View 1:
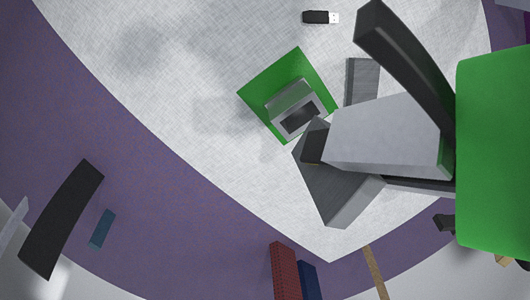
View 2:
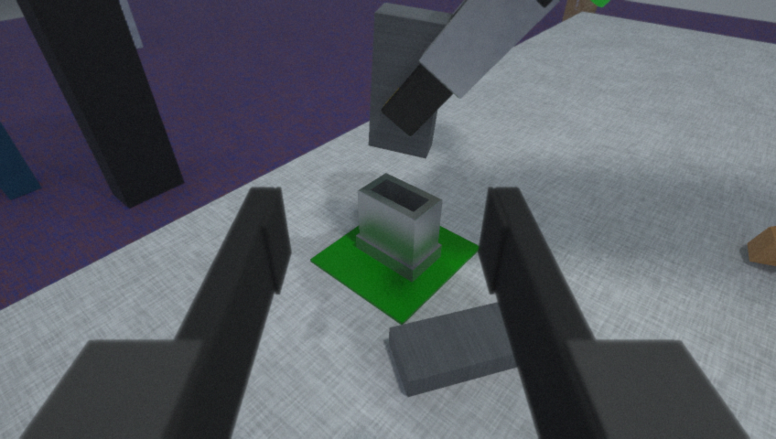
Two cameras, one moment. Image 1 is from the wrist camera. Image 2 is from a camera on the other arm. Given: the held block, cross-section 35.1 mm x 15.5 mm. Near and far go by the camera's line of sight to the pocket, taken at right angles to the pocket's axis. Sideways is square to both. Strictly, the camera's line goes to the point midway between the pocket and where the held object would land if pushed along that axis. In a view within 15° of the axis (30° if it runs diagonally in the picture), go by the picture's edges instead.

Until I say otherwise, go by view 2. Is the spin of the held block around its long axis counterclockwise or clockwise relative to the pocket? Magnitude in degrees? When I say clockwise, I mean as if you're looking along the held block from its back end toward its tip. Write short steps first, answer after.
Across its tip, its midline runs from (373, 139) to (427, 152)
Matched to the pocket, that would run from (379, 134) to (422, 157)
So it's rolled about 24° counterclockwise
=> Counterclockwise, 24°
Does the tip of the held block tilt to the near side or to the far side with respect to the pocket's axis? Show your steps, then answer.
If it were straight, the held block would be seen about 61° from end-on
It's seen about 57° from end-on
Its back end leans 61 - 57 = 4° to the near side, so its tip points to the far side
=> Far side
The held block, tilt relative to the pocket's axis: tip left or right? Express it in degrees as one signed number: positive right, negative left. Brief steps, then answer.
Tip at (400, 145)
50 mm back along its center line: (409, 63)
If it were straight, that would be at (402, 60)
The difference has a component of 6.6 px right
At about 1.93 px/mm, that's 6.6 / 1.93 = 3.4 mm
Its back end leans asin(3.4 / 50) = 4° that way, so its tip points left
=> -4
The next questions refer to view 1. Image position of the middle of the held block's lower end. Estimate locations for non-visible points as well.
(310, 137)
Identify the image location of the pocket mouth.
(300, 117)
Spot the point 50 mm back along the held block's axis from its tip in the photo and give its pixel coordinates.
(337, 176)
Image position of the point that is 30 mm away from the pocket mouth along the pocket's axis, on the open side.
(308, 133)
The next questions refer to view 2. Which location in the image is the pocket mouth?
(399, 194)
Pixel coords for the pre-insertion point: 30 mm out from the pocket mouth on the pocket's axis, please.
(400, 154)
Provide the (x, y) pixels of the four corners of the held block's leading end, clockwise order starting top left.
(377, 133), (430, 145), (425, 158), (369, 145)
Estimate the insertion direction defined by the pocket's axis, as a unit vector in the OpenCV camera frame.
[0.00, 0.77, 0.64]
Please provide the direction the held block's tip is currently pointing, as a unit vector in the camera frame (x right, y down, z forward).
[-0.07, 0.72, 0.69]
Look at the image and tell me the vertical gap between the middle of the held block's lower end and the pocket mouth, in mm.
36.0 mm
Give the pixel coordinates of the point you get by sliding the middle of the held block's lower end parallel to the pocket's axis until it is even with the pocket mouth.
(399, 194)
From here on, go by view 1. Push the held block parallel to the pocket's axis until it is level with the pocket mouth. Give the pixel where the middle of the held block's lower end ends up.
(300, 118)
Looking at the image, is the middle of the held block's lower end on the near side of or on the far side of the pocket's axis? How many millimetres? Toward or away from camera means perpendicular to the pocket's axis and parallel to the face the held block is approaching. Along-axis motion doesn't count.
Far side, 0.4 mm
